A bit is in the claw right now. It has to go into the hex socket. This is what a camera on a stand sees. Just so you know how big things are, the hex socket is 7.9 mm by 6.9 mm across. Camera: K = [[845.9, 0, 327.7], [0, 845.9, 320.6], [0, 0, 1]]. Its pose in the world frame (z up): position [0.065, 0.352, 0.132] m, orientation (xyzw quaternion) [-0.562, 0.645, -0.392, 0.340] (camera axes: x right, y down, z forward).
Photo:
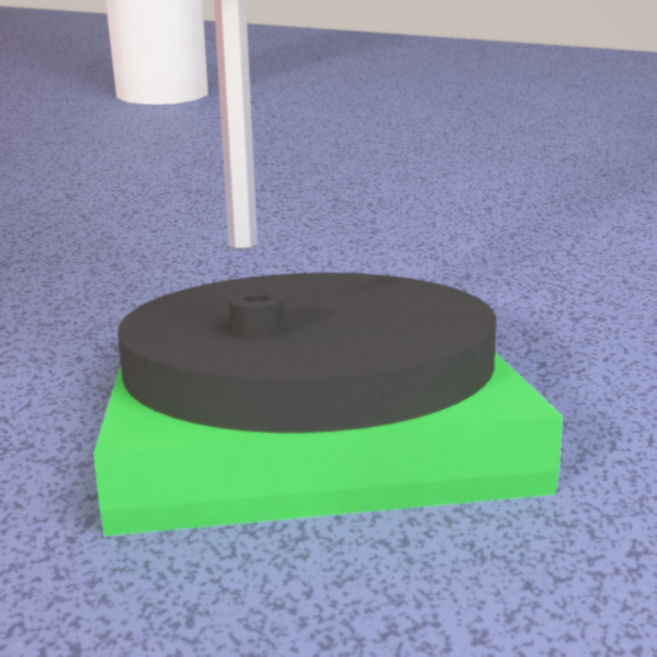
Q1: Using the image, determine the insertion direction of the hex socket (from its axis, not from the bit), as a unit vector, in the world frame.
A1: [-0.20, 0.00, -0.98]

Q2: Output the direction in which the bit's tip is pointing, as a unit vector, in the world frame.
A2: [-0.20, 0.00, -0.98]

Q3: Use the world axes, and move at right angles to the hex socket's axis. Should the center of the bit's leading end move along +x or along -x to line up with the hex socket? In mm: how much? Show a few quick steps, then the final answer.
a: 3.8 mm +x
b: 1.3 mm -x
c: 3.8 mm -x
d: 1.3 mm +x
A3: Move right ≈ 2.8 mm, along [-0.04, -1.00, 0.01]
Move farther from the camera ≈ -3.8 mm, along [0.98, -0.04, -0.20]
x: 2.8 × -0.04 + -3.8 × 0.98 = -3.8 mm
Answer: c

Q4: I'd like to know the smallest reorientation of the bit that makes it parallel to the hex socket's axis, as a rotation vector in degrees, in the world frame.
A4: [0, 0, 0]

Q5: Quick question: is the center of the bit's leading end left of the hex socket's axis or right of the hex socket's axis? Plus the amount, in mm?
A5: 2.8 mm left

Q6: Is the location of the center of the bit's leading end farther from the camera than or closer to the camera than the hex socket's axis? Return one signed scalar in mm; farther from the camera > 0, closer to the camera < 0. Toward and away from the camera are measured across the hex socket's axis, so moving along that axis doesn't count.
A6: 3.8

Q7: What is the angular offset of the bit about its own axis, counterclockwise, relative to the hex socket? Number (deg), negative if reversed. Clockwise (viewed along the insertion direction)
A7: -3

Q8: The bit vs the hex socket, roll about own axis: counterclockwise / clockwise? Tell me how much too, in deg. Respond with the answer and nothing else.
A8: 3° clockwise

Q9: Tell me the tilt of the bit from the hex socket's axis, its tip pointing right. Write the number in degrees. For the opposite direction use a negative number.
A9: 0
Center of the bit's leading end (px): (243, 246)
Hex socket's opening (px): (256, 297)
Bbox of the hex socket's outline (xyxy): [242, 294, 270, 301]
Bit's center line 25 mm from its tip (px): (237, 149)
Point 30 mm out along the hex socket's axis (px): (250, 182)
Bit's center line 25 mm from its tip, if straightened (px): (237, 149)
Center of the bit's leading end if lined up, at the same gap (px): (253, 249)
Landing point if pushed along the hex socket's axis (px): (245, 294)
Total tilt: 0°
